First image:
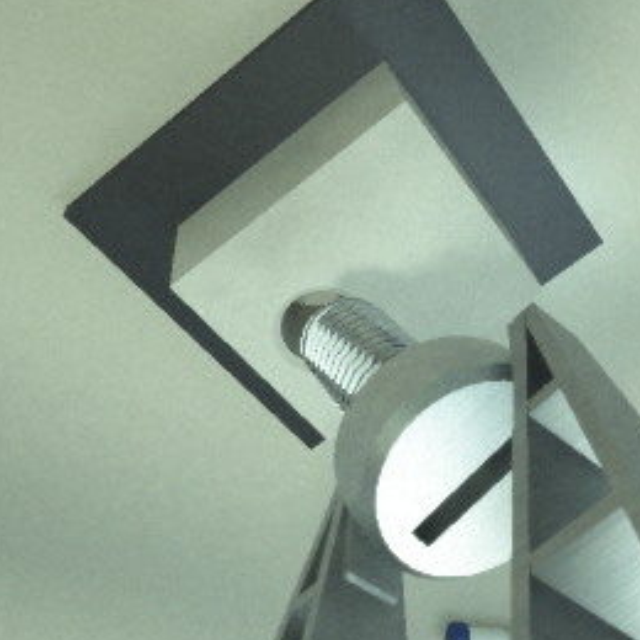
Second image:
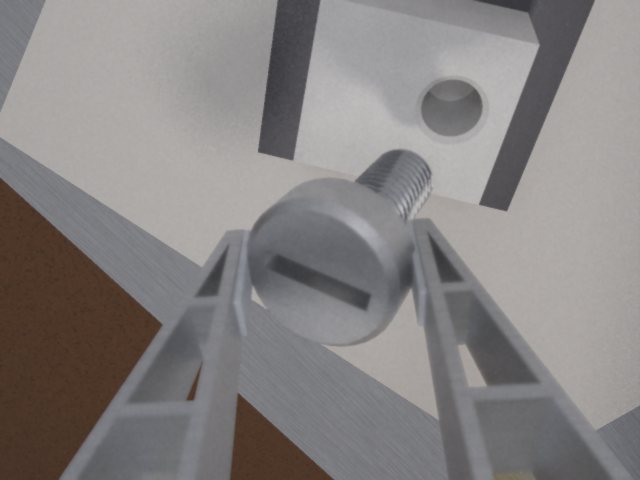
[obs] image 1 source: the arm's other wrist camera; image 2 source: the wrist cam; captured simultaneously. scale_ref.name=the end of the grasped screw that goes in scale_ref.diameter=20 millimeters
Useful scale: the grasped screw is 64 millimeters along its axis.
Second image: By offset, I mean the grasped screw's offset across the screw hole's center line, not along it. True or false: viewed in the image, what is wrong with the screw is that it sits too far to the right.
False
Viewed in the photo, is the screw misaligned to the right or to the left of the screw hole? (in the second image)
Left
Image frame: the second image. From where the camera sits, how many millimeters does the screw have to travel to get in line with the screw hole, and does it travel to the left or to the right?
13.9 mm, to the right
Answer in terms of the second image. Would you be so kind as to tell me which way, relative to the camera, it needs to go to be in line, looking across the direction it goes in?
Toward the camera
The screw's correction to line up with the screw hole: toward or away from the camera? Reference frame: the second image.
Toward
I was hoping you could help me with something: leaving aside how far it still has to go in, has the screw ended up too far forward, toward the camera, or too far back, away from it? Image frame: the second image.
back
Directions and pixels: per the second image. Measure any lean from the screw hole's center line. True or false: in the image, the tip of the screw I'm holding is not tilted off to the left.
True
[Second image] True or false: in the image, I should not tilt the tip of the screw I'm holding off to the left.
False
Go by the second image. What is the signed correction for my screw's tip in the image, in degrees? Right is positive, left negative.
-14°
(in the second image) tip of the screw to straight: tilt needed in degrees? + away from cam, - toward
-6°
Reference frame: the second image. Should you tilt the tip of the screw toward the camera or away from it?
toward
